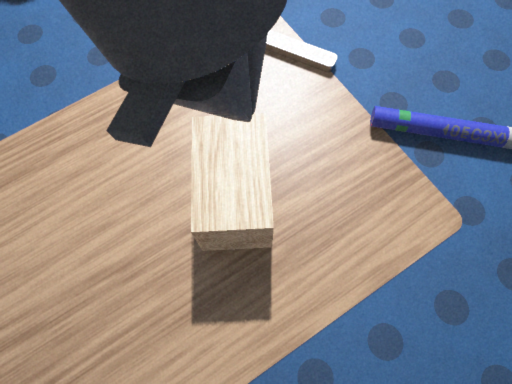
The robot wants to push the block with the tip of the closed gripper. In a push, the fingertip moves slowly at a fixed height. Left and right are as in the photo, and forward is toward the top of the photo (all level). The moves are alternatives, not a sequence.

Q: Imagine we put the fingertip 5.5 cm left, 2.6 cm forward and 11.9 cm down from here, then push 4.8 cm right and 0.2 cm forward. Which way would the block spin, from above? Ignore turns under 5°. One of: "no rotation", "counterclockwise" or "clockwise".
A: clockwise

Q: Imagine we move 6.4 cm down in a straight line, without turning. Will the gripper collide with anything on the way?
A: No.

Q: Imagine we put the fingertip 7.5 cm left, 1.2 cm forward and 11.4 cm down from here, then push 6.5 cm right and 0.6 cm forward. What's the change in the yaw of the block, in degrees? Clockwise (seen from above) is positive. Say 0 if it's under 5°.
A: 23

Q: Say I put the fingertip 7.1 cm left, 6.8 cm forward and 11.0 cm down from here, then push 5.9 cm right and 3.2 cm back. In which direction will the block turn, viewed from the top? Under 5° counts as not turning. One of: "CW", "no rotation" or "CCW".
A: CW

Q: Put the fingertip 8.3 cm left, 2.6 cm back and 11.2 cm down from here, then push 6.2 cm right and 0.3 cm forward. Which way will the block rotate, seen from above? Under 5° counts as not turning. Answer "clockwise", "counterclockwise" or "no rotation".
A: counterclockwise

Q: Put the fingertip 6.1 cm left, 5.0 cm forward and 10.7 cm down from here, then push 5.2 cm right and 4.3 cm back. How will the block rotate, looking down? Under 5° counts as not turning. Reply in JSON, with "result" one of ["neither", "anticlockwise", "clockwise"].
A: {"result": "clockwise"}
